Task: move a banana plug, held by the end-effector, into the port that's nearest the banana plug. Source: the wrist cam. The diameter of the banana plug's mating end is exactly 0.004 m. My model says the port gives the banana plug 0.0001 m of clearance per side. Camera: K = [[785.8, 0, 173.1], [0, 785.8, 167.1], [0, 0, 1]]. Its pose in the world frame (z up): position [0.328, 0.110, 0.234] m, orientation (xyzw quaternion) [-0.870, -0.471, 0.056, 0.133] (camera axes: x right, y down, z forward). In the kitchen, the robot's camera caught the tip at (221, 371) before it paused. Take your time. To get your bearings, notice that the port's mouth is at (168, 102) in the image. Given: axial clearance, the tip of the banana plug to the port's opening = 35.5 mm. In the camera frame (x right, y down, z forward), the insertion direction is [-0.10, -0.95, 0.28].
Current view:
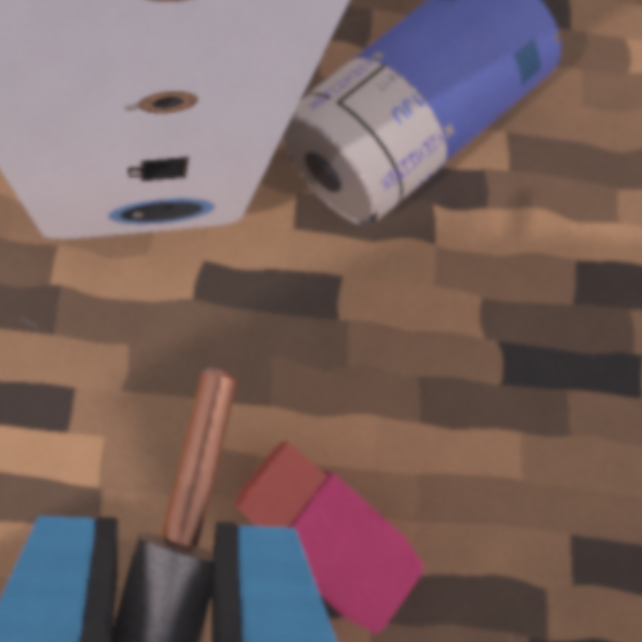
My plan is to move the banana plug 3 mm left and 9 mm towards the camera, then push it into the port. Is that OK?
No. That move goes the wrong way. Tilt the banana plug's tail end 21 degrees right, pivoting on its tip. Move the banana plug 3 mm left and 9 mm away from the camera. Then guide it straight in.

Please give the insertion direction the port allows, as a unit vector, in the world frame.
[-0.88, 0.47, 0.00]

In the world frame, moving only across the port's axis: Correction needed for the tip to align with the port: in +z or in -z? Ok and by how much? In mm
-z, 10 mm

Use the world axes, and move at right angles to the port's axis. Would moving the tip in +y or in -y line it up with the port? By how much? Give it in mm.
-y, 2 mm

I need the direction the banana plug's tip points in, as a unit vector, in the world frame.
[-0.66, 0.75, -0.01]

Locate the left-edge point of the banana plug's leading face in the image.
(208, 368)

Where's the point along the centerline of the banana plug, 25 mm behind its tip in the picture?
(160, 620)

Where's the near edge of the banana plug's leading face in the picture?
(221, 370)

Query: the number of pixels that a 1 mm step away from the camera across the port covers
2.7

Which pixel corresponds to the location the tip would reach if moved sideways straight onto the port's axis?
(195, 376)

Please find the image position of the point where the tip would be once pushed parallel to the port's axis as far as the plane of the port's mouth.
(188, 72)
